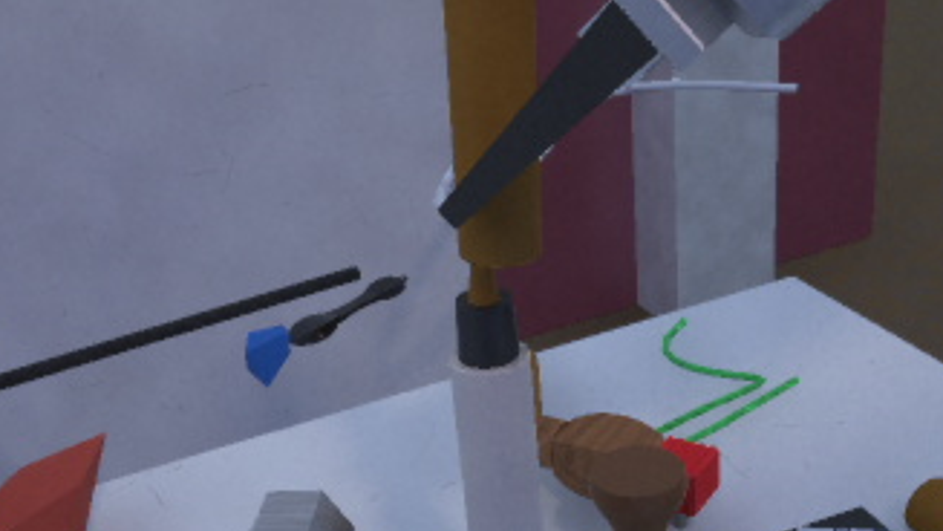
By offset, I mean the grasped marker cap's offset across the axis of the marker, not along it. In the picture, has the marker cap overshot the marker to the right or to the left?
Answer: It has overshot to the right.
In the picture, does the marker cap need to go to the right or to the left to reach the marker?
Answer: It needs to go to the left.
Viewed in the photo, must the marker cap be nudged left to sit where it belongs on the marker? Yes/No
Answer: Yes
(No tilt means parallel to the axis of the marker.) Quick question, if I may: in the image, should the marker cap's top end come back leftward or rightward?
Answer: It should come back 2.2° leftward.
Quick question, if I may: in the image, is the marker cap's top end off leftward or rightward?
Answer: It is off 2.2° rightward.
